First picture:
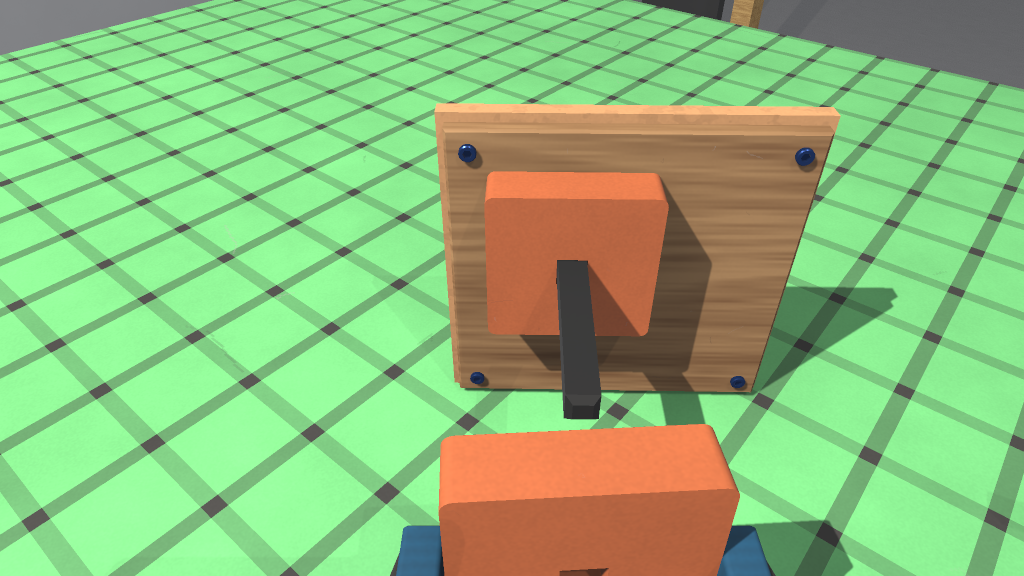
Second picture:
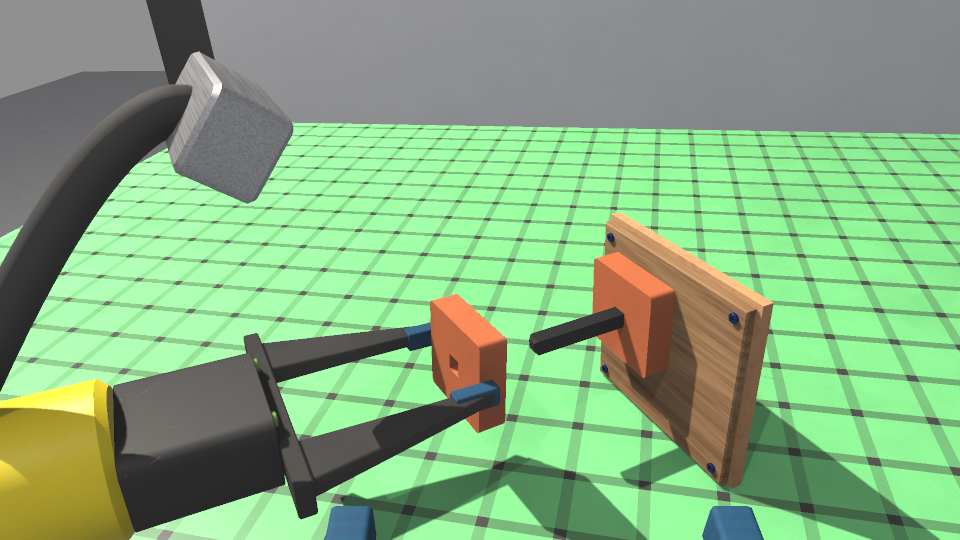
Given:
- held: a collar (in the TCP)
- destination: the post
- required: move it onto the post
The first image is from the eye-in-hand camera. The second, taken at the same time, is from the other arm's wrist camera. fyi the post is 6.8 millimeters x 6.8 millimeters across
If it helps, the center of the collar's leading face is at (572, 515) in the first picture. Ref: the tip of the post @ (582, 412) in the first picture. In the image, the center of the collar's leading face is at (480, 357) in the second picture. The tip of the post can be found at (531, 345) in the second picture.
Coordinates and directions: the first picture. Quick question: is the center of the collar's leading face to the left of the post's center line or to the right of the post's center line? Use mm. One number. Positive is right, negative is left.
-3.0
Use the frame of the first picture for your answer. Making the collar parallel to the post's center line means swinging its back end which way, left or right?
Left
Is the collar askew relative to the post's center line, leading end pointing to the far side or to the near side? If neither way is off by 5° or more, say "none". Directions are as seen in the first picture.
none
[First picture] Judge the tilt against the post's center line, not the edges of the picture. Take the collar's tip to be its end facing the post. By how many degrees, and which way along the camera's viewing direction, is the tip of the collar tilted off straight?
3° away from the camera
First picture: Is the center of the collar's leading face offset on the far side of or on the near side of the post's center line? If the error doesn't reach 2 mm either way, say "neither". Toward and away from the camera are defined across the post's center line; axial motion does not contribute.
neither
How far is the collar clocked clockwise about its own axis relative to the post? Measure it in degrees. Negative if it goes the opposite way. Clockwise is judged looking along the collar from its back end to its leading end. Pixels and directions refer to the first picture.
0
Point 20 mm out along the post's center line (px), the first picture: (590, 505)
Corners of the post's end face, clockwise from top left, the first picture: (572, 405), (594, 405), (592, 419), (571, 419)
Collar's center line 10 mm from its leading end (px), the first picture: (581, 571)
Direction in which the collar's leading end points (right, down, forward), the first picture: [-0.06, -0.57, 0.82]
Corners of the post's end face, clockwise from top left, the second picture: (529, 339), (533, 344), (533, 352), (529, 347)
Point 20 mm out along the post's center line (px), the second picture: (487, 359)
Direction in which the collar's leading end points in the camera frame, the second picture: [0.87, -0.22, 0.44]
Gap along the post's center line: 22.0 mm
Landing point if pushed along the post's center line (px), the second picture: (527, 341)
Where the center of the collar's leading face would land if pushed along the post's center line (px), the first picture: (566, 411)
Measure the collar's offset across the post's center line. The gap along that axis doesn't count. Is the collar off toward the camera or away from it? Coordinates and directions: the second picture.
away
